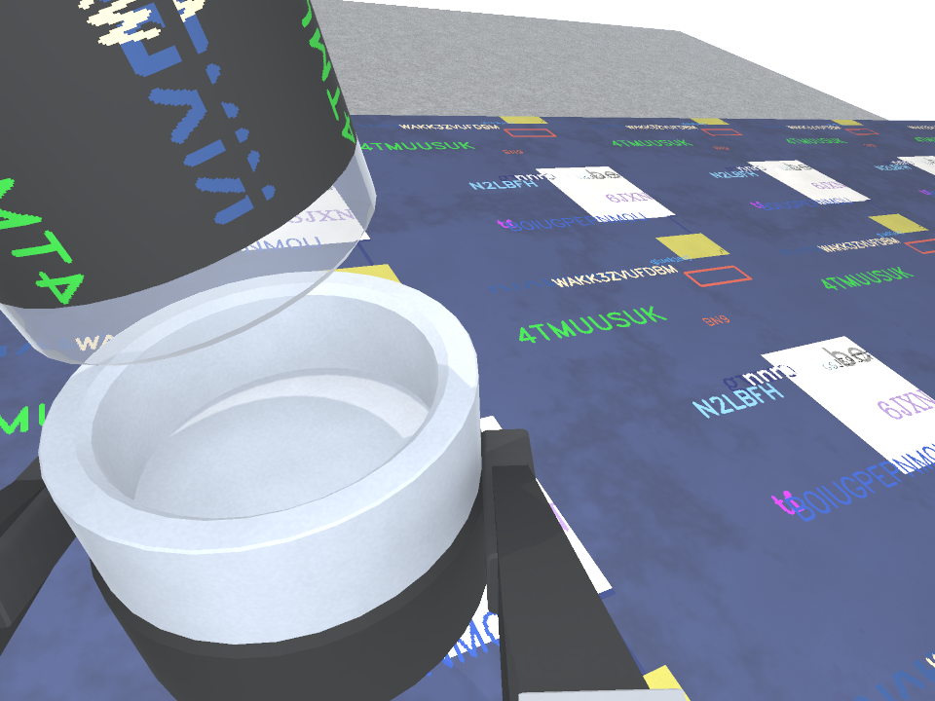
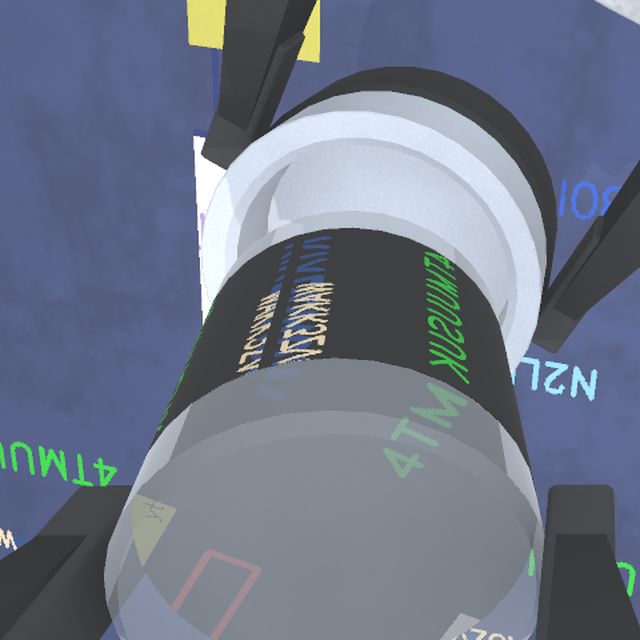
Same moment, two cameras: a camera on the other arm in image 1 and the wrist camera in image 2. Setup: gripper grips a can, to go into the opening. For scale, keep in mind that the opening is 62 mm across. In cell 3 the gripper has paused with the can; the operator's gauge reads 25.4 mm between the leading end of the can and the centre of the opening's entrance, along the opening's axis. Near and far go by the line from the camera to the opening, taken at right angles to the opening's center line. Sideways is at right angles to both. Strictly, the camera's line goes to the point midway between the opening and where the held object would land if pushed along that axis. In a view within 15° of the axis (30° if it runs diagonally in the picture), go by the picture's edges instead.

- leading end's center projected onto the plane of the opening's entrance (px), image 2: (387, 294)
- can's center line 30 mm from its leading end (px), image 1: (104, 63)
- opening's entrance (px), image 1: (269, 375)
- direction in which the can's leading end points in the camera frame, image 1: [0.22, 0.74, 0.64]
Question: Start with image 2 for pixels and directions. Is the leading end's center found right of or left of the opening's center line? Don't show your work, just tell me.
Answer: right
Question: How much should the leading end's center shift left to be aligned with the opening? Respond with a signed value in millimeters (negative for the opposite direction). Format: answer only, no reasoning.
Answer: 4.0
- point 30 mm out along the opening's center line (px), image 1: (227, 227)
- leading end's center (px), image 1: (211, 252)
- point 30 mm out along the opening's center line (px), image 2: (338, 339)
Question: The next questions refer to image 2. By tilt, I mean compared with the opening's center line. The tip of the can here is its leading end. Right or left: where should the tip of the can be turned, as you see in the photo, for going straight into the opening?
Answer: right
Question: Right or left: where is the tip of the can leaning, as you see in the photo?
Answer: left
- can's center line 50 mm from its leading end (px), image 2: (348, 486)
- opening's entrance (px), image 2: (372, 284)
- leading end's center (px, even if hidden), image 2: (361, 341)
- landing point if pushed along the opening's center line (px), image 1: (249, 374)
